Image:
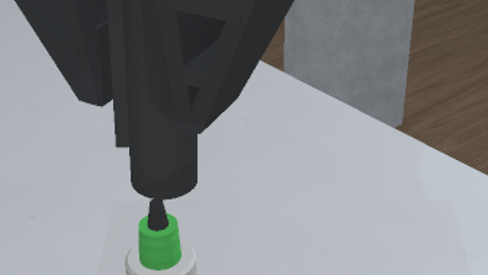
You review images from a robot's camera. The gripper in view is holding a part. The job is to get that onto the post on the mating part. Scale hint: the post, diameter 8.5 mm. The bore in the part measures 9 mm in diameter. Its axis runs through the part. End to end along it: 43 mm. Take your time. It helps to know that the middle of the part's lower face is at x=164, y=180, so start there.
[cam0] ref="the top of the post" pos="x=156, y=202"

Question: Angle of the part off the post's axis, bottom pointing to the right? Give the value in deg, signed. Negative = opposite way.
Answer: -2.0
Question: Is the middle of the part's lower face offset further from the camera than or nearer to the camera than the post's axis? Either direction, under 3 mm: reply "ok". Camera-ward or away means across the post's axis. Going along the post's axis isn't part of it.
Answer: ok
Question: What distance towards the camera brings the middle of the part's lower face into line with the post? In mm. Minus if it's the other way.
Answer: 1
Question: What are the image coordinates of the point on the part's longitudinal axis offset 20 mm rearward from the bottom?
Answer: x=162, y=88
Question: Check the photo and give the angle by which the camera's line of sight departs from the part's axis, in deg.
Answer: 55.3
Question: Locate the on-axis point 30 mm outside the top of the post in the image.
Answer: x=145, y=60
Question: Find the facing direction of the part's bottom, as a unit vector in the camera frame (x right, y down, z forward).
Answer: [-0.04, 0.88, 0.47]
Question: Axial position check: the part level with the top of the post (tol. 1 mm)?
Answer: No
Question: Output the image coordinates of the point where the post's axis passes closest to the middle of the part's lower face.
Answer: x=155, y=184
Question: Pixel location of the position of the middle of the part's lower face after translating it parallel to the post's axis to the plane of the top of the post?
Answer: x=165, y=198
